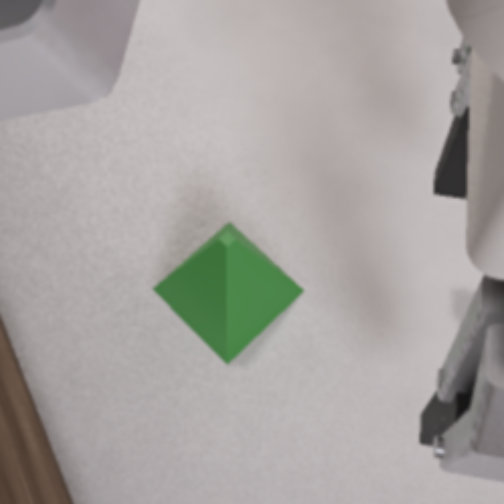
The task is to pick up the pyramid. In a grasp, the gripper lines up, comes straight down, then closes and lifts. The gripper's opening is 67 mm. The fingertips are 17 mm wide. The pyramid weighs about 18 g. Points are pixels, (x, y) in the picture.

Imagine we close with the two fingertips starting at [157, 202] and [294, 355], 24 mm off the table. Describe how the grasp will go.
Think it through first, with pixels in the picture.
Way in: clear.
The fingers overlap it by 16 mm from their tips.
Width at the pads: 17 mm
Once gripped, the pads press on it about 25° from head-on.
Weight: about 18 g
Center of mass: [228, 277], 2 mm horizontally from the middle of where it's gripped
The pads can hold that.
Answer: It's held firmly, and lifts cleanly.
